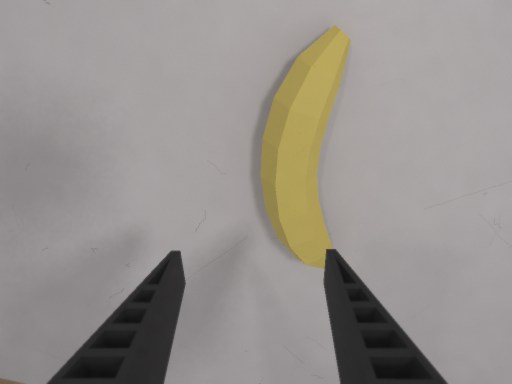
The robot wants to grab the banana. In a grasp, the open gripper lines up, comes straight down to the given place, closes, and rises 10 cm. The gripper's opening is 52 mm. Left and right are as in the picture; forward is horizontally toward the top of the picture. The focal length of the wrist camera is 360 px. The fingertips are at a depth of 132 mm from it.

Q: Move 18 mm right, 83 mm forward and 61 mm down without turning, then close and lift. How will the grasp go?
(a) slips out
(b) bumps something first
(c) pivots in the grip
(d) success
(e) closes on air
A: e
